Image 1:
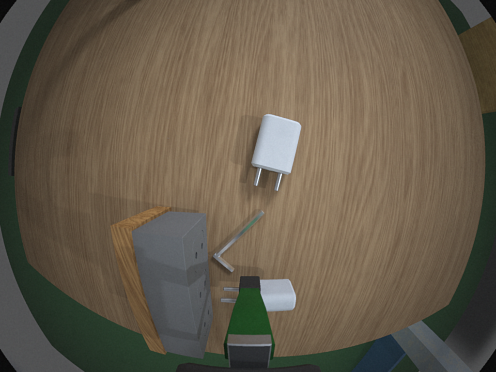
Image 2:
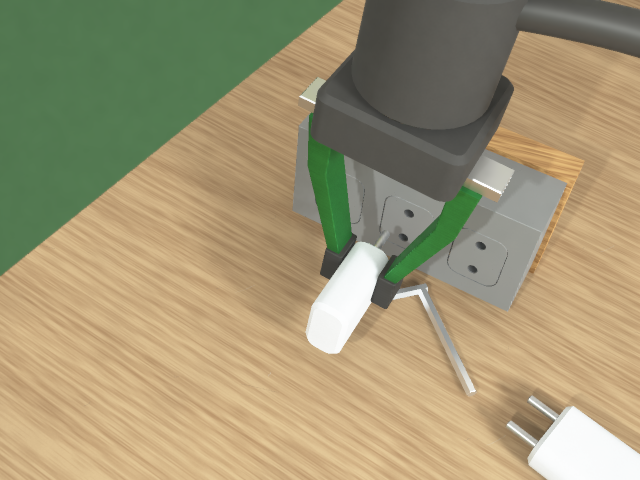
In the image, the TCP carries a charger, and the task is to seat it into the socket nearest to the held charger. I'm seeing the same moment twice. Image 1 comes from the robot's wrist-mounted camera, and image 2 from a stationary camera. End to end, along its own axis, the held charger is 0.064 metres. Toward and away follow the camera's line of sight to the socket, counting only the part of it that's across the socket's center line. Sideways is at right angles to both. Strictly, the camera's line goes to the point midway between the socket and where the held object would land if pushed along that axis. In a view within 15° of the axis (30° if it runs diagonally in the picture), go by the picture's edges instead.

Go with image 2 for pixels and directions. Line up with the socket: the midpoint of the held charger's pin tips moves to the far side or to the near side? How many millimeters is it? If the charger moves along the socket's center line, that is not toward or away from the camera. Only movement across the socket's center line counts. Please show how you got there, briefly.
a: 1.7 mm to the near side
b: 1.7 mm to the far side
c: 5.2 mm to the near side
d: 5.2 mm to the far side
Image 2: leading end at (382, 244), socket at (406, 225)
Image 1: leading end at (222, 294), socket at (202, 288)
Let g be the gap along the axis, d the offset away from image 2's camera, and s the offset to the right in image 2
s ≈ -4.6 mm
In image 2 it looks 14.6 mm out along the axis: 0.76 g + 0.66 d = 14.6
In image 1 it looks 18.0 mm out along the axis: 0.97 g + 0.21 d - 0.09 s = 18.0
Solving: g = 17.8 mm, d = 1.7 mm
=> a
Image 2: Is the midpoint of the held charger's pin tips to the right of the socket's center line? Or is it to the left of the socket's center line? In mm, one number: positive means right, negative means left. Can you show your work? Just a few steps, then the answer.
Leading end at (382, 244), socket at (406, 225)
Gap along the axis ≈ 17.6 mm
Pushed straight in, it lands at (397, 223)
Its miss has a component of 8.6 px left
Scale that way ≈ 1.89 px/mm
Offset = 8.6 / 1.89 = 4.6 mm
=> -4.6
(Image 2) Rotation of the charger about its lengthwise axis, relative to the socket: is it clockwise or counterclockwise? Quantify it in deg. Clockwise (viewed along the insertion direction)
4° clockwise
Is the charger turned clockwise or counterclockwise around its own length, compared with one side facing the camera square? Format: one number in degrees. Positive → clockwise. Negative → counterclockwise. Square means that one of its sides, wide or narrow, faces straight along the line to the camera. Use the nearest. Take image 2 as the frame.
-10
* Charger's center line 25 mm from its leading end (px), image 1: (249, 295)
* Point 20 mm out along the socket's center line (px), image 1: (224, 290)
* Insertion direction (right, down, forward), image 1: [-1.00, -0.02, 0.01]
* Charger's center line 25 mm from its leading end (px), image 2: (361, 276)
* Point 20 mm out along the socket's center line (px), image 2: (389, 250)
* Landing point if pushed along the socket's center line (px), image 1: (203, 292)
